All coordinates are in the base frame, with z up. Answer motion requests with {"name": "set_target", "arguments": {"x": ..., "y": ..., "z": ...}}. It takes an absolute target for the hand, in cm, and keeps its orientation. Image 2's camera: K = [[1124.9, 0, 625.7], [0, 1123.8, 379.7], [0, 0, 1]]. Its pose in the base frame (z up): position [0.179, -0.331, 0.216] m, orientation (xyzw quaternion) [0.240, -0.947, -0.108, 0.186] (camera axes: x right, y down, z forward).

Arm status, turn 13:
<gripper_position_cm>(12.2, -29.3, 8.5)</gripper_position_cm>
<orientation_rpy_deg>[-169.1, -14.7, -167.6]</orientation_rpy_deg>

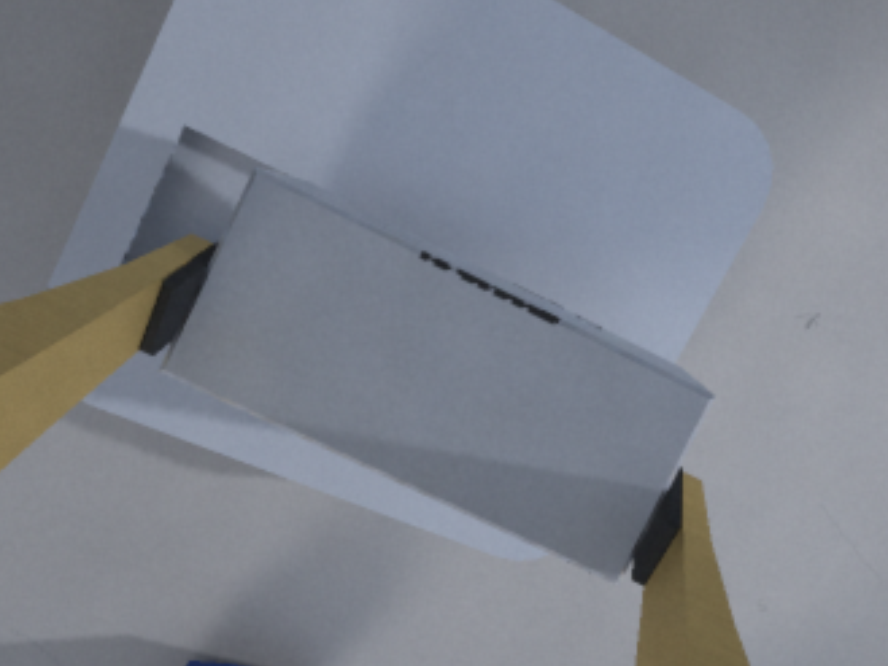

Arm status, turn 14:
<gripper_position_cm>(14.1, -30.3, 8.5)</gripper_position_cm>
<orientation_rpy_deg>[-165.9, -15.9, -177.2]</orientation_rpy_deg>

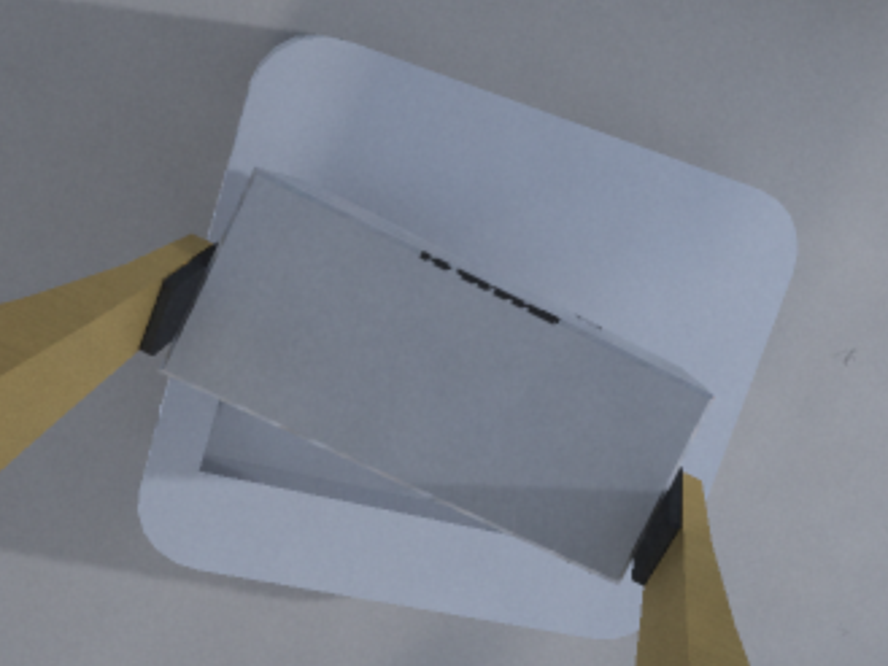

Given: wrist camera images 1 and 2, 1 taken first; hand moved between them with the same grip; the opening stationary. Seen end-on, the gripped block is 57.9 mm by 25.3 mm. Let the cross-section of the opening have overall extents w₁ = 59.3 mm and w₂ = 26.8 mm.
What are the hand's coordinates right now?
(14.1, -30.3, 8.5)
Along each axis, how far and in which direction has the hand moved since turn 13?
(1.9, -1.0, 0.0)
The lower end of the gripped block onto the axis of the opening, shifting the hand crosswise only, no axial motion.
{"name": "set_target", "arguments": {"x": 13.7, "y": -28.7, "z": 8.5}}
